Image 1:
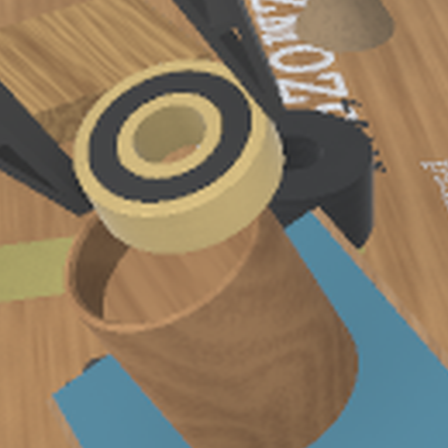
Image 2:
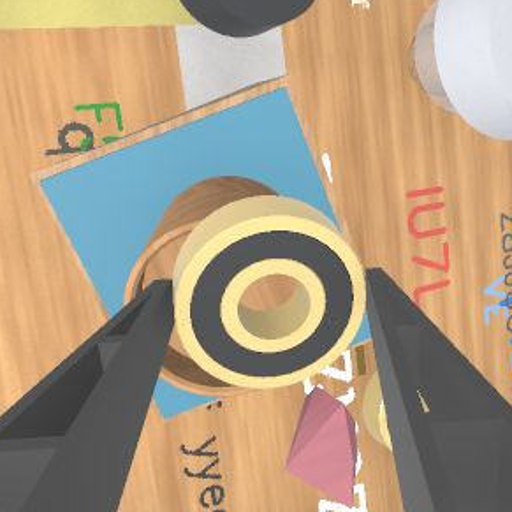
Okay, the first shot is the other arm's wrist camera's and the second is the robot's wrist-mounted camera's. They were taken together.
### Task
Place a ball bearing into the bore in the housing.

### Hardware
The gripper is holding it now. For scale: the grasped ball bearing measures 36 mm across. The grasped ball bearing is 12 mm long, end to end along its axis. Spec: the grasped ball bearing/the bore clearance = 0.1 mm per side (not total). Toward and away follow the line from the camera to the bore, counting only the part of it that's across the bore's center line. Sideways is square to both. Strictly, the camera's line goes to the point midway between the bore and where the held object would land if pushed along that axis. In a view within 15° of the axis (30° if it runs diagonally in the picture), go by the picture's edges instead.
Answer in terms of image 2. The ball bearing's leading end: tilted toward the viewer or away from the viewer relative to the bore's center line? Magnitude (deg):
6° toward
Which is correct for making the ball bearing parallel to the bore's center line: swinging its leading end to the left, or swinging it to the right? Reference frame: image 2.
Right
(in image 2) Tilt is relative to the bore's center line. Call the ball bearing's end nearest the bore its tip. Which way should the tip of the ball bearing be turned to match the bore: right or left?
Right
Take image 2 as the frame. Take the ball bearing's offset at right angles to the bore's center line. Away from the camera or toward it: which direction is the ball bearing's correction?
Away from the camera.
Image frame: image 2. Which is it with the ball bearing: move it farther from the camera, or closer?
Move it farther from the camera, 9.2 mm.
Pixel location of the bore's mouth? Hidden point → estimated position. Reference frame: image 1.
(160, 241)
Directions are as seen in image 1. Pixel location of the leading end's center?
(189, 173)
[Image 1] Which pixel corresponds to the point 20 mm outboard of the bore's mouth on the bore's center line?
(108, 171)
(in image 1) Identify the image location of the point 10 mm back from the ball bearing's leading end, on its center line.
(172, 140)
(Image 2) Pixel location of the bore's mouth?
(222, 311)
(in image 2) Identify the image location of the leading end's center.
(265, 280)
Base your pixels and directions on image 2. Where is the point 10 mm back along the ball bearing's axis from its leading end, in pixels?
(273, 303)
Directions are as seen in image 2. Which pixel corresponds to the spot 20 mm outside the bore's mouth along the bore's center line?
(217, 353)
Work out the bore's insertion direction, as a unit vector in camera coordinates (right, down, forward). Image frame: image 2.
[-0.13, -0.28, 0.95]
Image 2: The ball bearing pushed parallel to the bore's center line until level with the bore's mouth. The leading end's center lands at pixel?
(264, 272)
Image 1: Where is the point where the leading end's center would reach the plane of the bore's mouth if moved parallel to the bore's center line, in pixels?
(201, 191)
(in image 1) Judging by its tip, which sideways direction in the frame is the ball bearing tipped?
Left
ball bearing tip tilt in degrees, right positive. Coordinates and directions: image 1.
-5
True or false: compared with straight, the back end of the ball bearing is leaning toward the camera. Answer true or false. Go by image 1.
true
